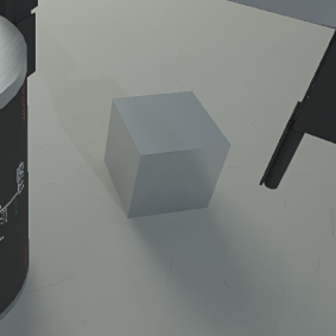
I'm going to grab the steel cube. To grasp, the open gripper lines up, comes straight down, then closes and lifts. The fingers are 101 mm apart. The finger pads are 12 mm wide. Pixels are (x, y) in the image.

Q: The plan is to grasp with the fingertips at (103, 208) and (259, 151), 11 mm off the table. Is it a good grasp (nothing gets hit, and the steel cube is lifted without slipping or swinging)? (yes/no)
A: yes
